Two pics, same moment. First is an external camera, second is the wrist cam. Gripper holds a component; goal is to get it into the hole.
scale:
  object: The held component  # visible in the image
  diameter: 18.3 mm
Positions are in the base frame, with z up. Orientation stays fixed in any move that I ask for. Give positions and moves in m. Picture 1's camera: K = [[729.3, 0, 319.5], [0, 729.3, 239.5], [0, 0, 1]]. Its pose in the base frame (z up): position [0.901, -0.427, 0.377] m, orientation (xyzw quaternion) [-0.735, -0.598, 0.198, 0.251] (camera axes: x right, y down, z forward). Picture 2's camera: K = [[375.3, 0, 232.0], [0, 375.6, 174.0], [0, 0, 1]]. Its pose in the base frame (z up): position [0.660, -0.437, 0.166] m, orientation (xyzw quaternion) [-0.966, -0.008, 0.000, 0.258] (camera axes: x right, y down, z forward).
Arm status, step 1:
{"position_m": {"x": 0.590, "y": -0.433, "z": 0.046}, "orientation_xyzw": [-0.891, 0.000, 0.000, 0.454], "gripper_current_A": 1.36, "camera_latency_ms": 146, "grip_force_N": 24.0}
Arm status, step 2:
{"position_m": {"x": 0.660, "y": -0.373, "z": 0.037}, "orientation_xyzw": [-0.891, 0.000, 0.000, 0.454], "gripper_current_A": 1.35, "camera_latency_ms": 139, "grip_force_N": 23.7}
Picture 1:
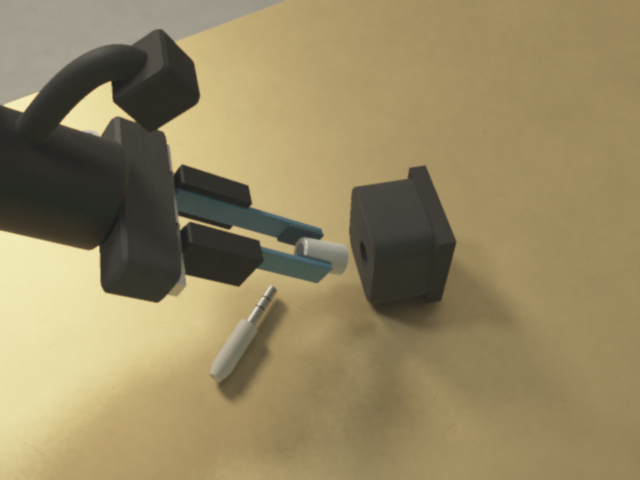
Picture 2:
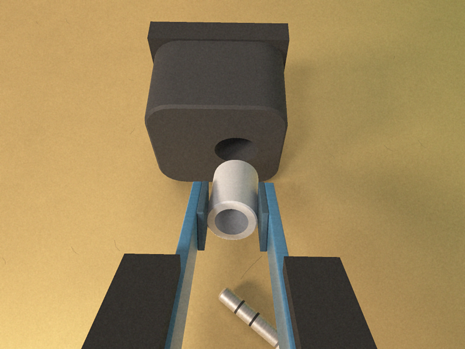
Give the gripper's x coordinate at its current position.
0.660 m

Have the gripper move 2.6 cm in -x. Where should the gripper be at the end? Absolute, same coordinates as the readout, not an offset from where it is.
{"x": 0.634, "y": -0.373, "z": 0.037}

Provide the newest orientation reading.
[-0.891, 0.000, 0.000, 0.454]

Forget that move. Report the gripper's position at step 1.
{"x": 0.590, "y": -0.433, "z": 0.046}
